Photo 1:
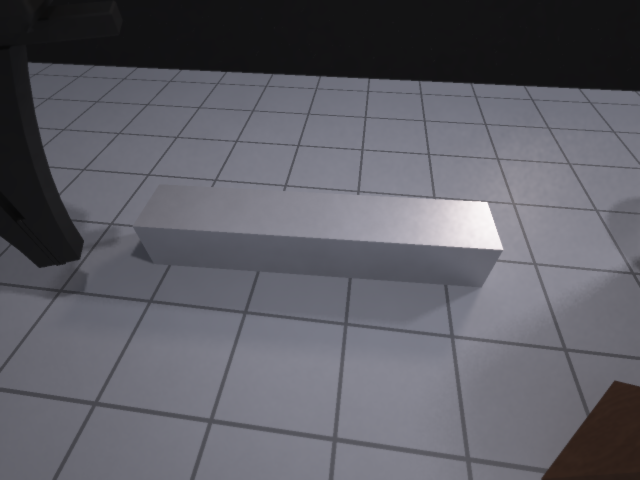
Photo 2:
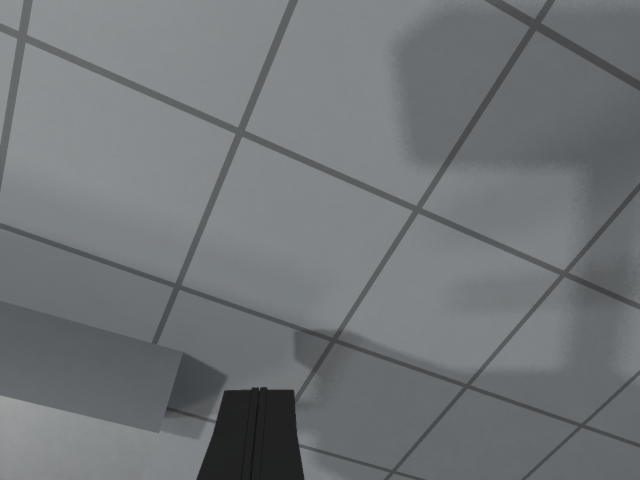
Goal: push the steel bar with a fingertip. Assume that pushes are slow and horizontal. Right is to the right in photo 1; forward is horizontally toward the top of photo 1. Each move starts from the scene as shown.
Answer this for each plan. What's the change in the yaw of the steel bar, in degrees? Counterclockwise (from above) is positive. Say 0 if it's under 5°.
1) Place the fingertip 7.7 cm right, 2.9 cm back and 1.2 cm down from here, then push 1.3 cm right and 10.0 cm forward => -38
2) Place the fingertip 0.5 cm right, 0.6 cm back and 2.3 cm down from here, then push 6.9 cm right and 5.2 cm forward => -23
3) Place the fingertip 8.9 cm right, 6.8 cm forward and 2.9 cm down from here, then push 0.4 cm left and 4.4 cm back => 20
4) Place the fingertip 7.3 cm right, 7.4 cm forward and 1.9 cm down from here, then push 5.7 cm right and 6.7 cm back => 22
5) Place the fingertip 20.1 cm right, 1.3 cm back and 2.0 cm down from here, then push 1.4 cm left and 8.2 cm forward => 33
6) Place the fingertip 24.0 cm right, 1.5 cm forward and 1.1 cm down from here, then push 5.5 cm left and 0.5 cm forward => 0
